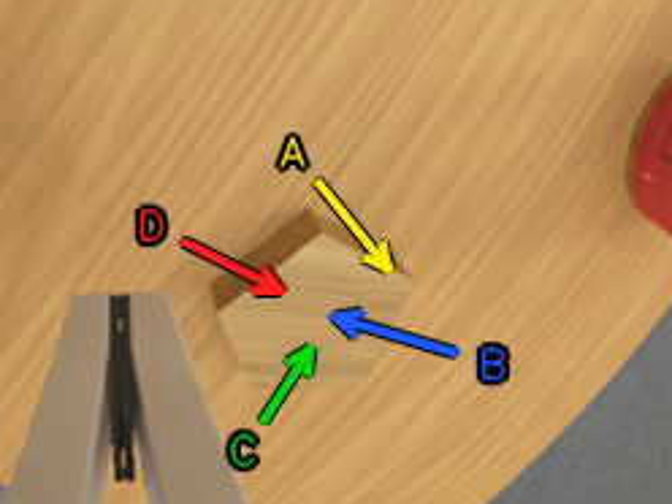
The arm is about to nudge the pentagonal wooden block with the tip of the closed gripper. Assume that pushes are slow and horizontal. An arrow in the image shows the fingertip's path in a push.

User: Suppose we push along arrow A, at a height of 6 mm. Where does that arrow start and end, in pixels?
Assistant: From [318, 183] to [387, 268]

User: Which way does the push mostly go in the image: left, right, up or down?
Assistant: down

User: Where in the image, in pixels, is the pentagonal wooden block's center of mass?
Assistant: [311, 310]

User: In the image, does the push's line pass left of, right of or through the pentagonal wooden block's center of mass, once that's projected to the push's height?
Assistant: Right of it

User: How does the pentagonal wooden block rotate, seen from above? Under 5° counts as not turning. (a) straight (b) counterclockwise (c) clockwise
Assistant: c
